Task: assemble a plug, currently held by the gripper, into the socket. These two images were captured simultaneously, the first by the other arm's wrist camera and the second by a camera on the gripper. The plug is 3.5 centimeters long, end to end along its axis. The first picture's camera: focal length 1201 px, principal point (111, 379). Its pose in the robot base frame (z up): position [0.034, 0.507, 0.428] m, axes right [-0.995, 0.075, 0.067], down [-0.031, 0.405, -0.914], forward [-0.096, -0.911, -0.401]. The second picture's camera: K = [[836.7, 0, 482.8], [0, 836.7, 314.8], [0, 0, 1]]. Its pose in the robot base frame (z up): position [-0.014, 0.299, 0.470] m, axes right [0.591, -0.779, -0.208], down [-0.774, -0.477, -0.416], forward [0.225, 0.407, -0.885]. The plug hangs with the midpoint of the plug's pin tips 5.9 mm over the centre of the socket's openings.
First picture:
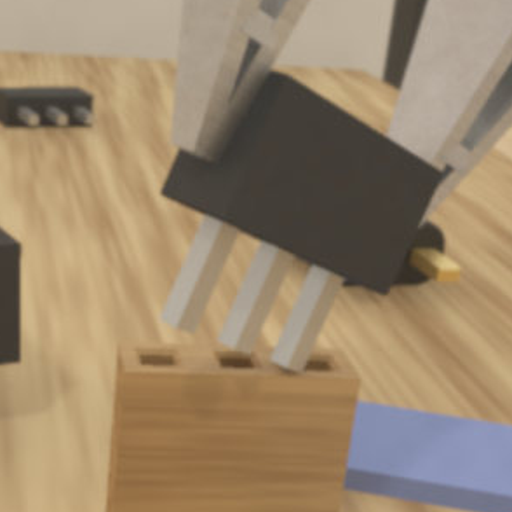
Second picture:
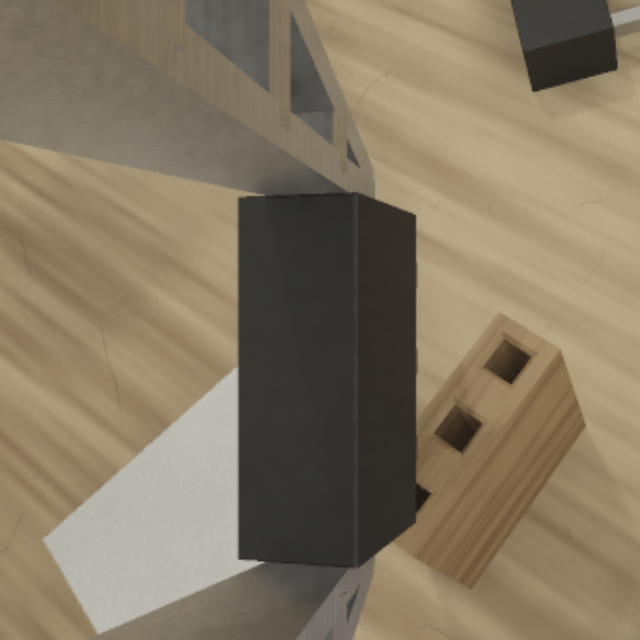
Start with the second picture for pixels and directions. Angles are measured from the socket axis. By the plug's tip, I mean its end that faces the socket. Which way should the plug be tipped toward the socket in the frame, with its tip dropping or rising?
dropping

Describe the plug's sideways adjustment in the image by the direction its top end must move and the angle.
Right, 2°

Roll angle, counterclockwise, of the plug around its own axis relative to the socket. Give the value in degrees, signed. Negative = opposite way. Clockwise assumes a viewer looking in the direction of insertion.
32

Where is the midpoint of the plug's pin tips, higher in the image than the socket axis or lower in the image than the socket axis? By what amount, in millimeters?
8.2 mm higher

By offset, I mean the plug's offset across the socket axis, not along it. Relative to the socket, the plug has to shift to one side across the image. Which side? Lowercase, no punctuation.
right

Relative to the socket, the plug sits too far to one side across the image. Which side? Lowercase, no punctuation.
left
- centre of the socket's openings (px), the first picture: (237, 359)
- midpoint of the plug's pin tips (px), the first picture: (233, 347)
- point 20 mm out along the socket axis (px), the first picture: (252, 231)
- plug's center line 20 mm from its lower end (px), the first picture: (292, 215)
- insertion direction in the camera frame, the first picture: [-0.07, 0.91, 0.40]
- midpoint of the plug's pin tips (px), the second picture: (405, 361)
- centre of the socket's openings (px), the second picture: (456, 426)
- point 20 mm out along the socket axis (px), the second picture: (417, 377)
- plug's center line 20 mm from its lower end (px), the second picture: (351, 370)
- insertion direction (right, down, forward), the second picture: [0.21, 0.42, 0.89]
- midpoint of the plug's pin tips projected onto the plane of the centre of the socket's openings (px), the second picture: (417, 375)
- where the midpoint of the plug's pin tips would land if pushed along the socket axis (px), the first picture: (229, 385)

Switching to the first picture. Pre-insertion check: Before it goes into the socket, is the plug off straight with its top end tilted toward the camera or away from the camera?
Its top end is tilted 18° away from the camera.

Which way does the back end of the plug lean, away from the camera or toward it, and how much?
Away from the camera, 18 degrees.
